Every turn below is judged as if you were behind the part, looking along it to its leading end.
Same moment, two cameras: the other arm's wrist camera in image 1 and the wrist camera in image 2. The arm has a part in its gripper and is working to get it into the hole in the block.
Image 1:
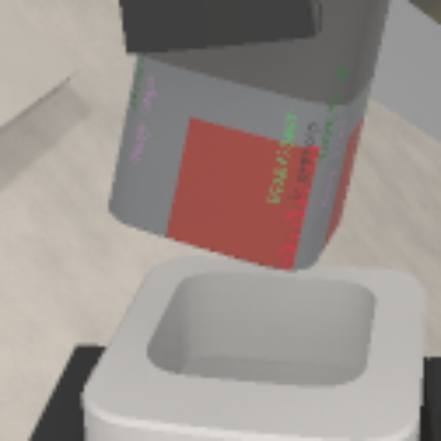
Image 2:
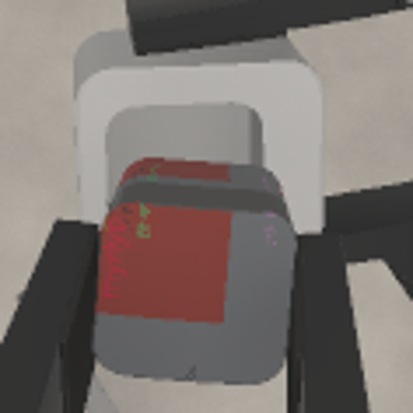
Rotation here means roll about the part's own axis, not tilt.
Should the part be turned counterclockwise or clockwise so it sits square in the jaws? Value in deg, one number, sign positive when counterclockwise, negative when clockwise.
2
